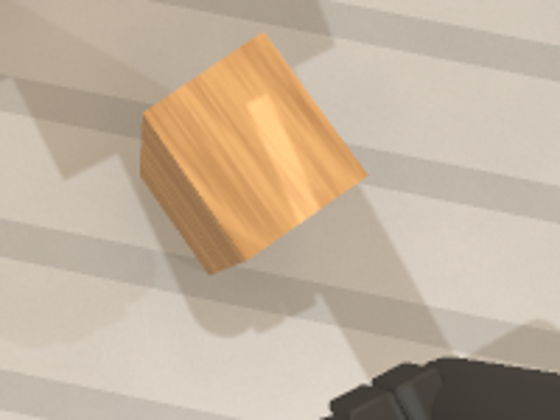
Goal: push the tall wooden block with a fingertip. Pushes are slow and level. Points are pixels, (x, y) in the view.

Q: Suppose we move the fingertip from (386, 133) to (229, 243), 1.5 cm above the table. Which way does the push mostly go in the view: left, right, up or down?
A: left

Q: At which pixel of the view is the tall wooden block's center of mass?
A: (231, 175)

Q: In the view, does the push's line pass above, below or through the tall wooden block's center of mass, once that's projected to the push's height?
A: Below it

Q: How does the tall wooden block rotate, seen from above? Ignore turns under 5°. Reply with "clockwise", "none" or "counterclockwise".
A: clockwise
